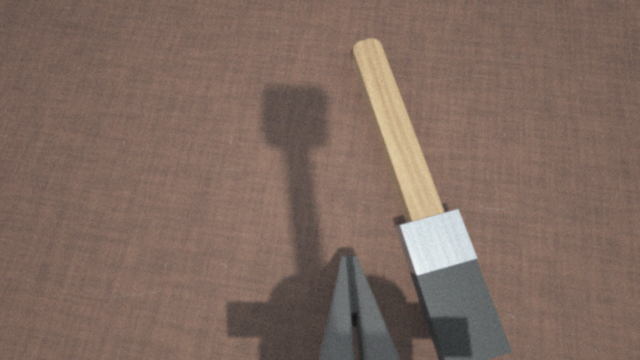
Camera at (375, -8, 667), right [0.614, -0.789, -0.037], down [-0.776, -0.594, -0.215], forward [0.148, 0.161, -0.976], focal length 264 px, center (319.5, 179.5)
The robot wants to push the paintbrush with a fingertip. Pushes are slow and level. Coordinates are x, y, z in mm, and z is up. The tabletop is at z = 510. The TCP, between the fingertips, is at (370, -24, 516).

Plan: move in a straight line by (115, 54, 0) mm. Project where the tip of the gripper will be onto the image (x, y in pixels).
(388, 61)

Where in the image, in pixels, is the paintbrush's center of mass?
(419, 201)

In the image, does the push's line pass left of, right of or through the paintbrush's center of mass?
Left of it

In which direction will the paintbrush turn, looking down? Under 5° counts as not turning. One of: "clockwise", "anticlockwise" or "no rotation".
clockwise
